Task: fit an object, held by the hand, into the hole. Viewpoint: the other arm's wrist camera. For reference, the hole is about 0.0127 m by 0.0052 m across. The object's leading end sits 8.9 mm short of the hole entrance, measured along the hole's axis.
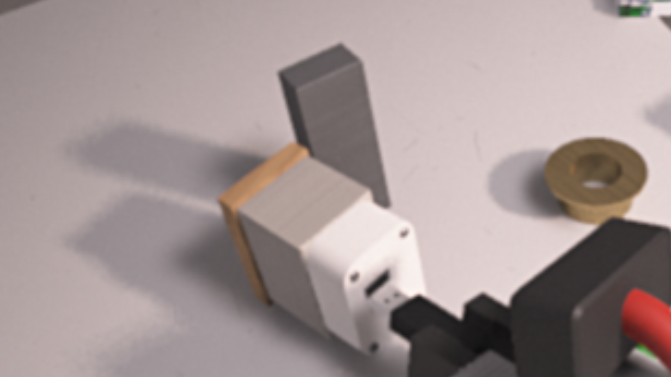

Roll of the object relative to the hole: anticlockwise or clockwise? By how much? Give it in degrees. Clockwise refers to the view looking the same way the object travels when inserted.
Unclear from this view: probably between 43 deg clockwise and 12 deg clockwise. A closer look or another angle would help.
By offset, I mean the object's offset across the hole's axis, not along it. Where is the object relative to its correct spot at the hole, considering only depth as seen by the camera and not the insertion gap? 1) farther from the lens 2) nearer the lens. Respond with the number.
2
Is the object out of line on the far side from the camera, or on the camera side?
On the camera side, 8 mm.
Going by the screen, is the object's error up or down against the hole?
The error is down on the screen.
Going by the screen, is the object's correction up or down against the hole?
The correction is up on the screen.
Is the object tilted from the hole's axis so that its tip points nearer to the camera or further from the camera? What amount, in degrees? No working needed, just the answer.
3 deg nearer
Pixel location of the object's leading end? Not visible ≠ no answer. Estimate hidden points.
x=380, y=295
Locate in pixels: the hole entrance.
x=377, y=283
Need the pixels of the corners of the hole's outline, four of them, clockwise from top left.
x=365, y=289, x=387, y=269, x=389, y=278, x=367, y=298
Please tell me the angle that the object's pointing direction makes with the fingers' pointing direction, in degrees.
3
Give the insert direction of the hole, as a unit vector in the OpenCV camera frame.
[-0.78, -0.44, 0.45]
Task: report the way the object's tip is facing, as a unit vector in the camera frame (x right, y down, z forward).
[-0.79, -0.46, 0.40]
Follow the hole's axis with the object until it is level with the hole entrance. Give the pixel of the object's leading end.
x=363, y=285
